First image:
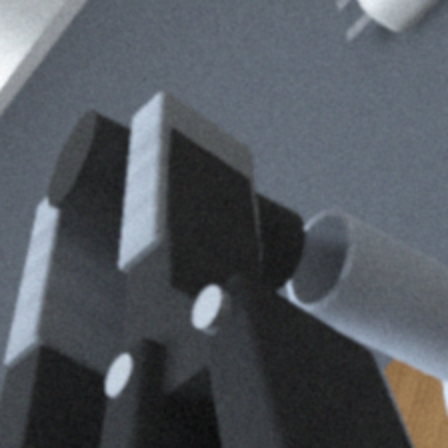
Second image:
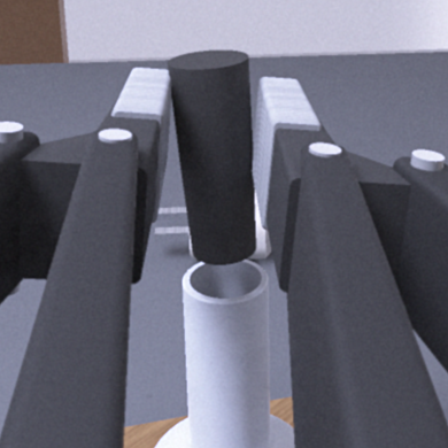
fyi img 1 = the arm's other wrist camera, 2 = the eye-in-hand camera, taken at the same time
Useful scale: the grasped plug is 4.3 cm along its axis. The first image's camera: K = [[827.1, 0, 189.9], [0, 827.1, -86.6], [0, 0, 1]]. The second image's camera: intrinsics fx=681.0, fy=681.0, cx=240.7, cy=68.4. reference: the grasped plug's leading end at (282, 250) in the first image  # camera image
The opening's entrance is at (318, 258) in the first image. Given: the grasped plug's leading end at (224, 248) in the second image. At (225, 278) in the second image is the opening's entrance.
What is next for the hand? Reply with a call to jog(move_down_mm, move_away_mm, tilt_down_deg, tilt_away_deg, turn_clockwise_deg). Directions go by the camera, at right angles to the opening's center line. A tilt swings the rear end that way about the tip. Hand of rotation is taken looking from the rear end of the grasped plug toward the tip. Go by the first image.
jog(-1.6, 1.8, -2, -2, 0)

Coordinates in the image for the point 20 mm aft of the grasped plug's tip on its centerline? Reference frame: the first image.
(188, 209)

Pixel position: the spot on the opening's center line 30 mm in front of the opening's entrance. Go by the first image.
(187, 192)

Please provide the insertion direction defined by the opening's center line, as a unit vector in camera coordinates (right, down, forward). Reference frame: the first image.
[0.82, 0.51, 0.26]

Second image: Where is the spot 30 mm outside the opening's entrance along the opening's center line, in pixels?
(222, 154)

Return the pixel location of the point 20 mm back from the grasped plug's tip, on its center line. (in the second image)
(217, 164)

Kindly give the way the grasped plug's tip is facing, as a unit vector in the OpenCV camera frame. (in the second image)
[0.07, 0.97, 0.24]

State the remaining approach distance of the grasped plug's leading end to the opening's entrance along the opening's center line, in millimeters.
8.8 mm

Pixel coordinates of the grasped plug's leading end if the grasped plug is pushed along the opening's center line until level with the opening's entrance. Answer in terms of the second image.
(225, 283)

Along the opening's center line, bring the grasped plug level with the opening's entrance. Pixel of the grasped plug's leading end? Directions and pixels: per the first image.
(319, 269)
